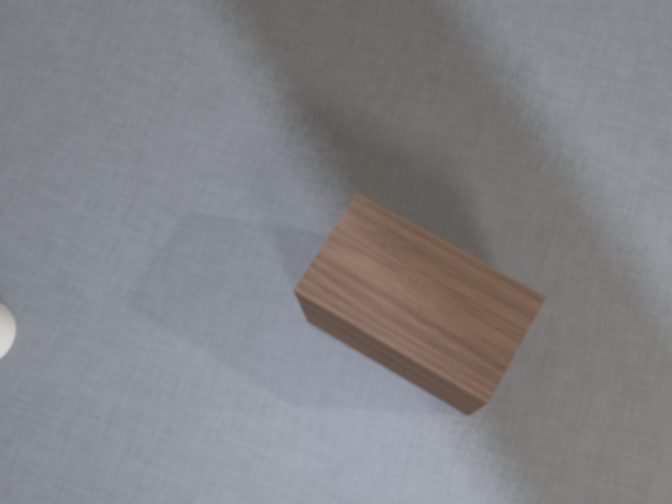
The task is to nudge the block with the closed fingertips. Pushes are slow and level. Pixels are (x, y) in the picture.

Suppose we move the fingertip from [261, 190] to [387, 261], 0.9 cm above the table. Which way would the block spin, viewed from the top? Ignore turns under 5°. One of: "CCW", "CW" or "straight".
CW
